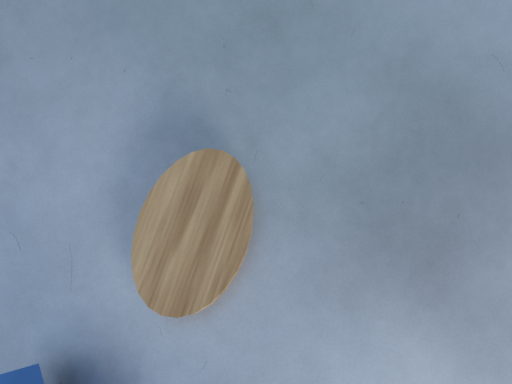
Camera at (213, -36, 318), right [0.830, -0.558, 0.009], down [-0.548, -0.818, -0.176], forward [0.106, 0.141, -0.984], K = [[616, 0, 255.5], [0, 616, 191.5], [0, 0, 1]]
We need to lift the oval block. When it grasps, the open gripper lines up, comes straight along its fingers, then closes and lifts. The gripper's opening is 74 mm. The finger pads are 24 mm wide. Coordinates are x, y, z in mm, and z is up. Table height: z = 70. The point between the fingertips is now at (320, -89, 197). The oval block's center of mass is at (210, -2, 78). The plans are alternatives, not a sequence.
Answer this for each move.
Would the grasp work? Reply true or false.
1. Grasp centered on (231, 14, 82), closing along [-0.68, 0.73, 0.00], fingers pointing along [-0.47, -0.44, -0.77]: false
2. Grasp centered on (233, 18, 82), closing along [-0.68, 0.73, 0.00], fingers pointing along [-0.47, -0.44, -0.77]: false
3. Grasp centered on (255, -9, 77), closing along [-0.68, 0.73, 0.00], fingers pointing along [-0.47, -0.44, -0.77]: false
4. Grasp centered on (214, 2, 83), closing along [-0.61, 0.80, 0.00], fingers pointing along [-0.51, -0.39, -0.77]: true
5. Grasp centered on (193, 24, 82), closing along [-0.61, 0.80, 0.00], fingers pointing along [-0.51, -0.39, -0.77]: false
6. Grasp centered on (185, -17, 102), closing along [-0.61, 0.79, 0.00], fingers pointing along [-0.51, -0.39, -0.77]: false
